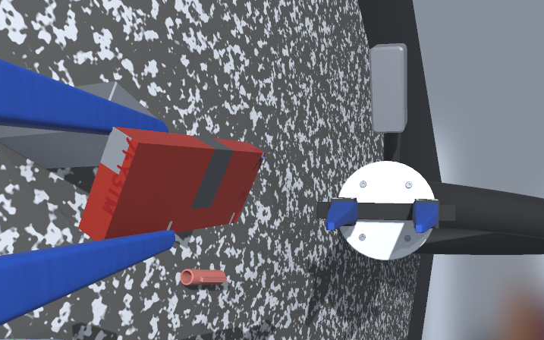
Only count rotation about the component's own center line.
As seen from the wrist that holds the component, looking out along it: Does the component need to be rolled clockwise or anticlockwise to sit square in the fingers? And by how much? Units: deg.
29.5 degrees anticlockwise
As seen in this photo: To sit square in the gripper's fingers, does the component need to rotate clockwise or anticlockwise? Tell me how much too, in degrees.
29.5 degrees anticlockwise
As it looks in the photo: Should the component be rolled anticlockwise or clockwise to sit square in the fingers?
anticlockwise
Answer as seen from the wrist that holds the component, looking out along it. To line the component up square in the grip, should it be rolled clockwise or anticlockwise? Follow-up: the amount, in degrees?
29.5 degrees anticlockwise
